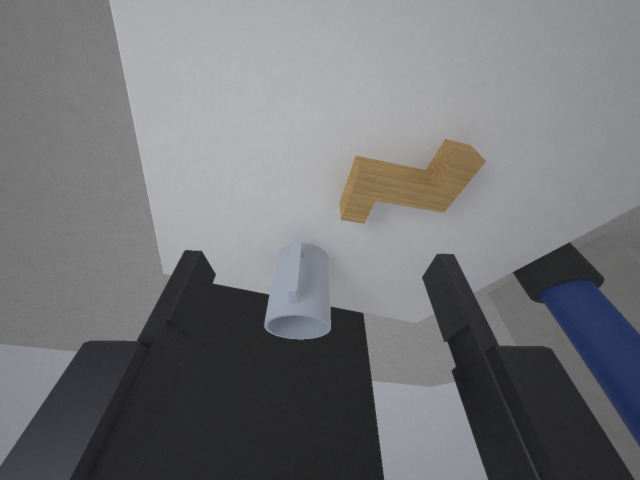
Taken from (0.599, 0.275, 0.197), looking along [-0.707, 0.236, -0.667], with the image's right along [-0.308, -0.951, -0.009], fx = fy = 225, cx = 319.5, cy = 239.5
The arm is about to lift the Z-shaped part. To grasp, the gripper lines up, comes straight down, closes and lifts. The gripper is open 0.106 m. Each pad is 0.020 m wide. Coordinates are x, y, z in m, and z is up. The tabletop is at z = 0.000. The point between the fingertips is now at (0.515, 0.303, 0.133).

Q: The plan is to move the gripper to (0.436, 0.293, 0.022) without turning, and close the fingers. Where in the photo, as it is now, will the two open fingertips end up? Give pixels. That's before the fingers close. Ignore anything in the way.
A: (302, 217) and (403, 219)

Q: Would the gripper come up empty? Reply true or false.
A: false
